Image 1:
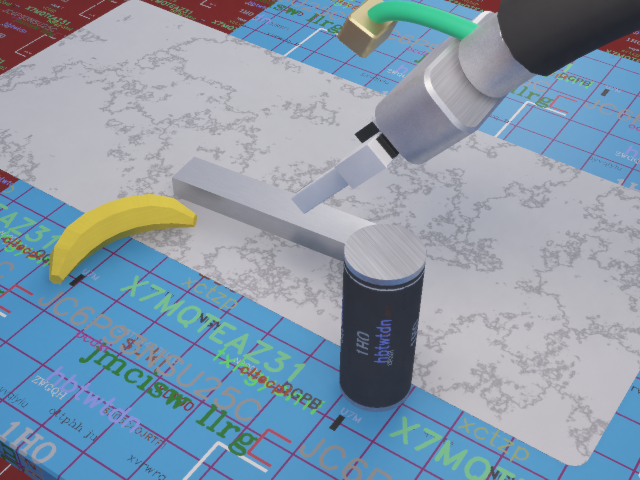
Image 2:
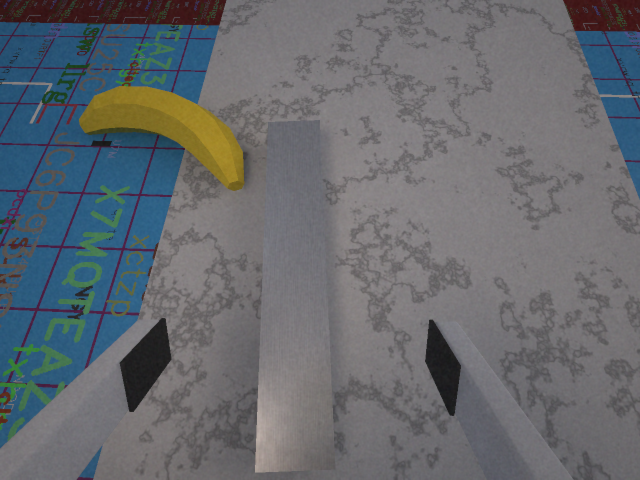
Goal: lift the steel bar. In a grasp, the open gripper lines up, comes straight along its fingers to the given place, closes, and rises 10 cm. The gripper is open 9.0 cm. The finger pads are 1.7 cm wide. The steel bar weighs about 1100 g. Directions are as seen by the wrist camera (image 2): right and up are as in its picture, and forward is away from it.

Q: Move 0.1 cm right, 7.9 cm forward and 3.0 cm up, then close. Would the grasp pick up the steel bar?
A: Yes

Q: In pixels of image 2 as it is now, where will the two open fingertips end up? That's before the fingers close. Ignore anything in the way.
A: [231, 248] and [384, 249]

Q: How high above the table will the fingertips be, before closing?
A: 1.3 cm

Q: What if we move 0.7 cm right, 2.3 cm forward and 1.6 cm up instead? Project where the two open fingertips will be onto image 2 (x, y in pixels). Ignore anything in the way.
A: [211, 284] and [426, 285]

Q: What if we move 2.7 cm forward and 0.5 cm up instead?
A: [197, 309] and [406, 310]

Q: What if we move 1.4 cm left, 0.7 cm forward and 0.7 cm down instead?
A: [140, 352] and [382, 354]

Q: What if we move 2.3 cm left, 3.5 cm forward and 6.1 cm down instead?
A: [153, 450] and [351, 452]

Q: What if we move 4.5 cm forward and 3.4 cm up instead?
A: [211, 242] and [396, 242]

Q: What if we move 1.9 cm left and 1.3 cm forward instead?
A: [133, 329] and [365, 330]

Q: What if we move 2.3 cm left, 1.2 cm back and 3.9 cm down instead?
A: [80, 474] and [366, 478]

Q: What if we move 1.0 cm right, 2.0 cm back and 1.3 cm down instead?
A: [172, 402] and [483, 405]
